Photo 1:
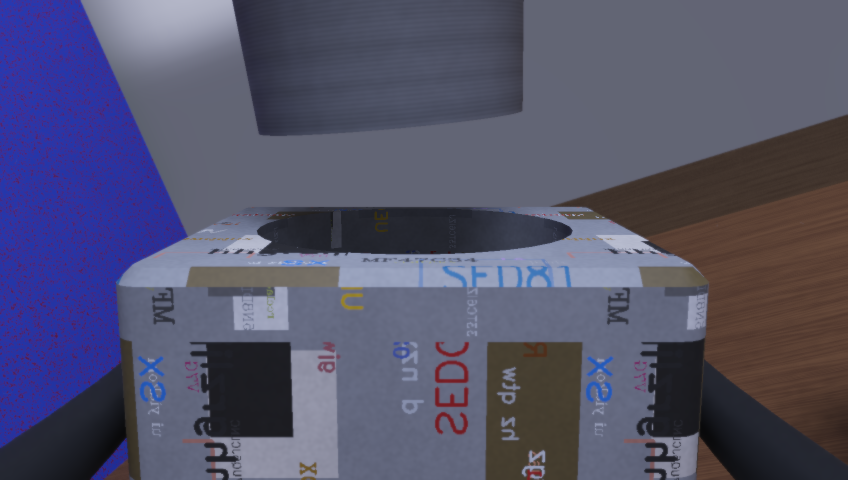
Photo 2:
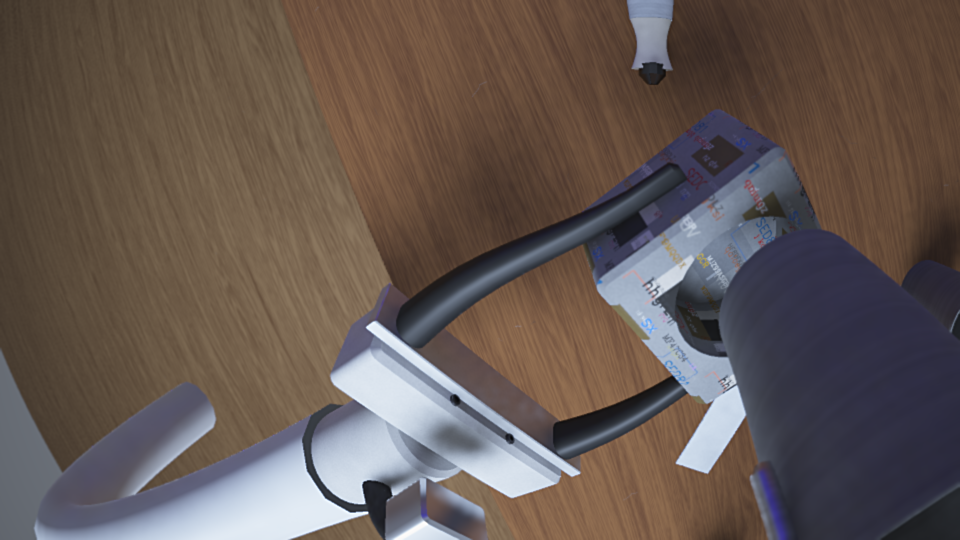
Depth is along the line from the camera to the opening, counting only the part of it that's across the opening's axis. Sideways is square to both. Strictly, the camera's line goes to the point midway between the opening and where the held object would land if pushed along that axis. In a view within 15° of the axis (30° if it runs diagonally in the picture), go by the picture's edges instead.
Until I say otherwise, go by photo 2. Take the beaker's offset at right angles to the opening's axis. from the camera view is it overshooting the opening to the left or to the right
to the right
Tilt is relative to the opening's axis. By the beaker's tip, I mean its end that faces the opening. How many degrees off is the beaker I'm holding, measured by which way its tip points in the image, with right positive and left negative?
2°
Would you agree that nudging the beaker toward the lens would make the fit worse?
Yes
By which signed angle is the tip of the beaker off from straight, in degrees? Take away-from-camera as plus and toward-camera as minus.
+5°
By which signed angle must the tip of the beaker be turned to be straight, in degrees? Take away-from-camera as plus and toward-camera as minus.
-5°
